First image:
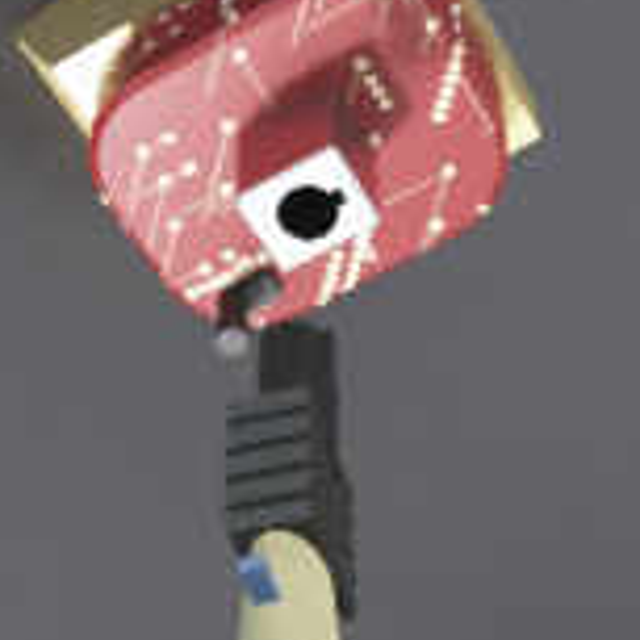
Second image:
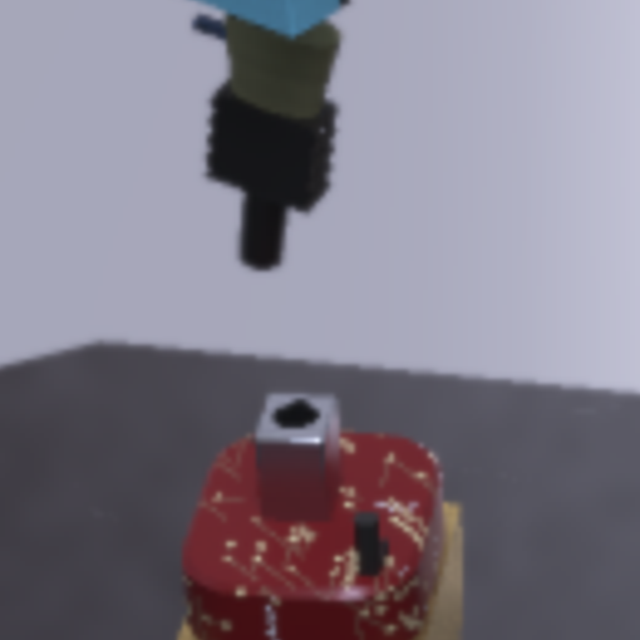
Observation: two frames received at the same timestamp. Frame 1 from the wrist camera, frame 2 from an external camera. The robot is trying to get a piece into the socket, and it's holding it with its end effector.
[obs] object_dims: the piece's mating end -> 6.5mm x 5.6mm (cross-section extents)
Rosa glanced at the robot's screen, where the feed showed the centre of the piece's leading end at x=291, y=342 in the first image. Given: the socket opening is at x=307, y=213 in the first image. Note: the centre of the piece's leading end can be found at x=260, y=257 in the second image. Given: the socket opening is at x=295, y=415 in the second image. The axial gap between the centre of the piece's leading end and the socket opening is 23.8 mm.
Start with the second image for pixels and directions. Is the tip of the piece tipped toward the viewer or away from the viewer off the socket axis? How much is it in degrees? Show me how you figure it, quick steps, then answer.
If it were straight, the piece would be seen about 59° from end-on
It's seen about 52° from end-on
Its back end leans 59 - 52 = 7° toward the viewer, so its tip points away from the viewer
So: away, 7°
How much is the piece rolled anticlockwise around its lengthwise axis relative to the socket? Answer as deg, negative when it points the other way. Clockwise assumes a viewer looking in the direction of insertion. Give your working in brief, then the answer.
Across its tip, its midline runs from x=240, y=249 to x=281, y=264
Matched to the socket, that would run from x=238, y=253 to x=282, y=261
So it's rolled about 15° clockwise
So: -15
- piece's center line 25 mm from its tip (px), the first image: x=291, y=581
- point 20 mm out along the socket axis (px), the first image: x=308, y=337
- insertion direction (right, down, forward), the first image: [0.00, -0.69, 0.72]
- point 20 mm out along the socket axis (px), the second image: x=284, y=283
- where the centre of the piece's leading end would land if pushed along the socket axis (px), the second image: x=275, y=415
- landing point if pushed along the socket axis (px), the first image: x=291, y=192
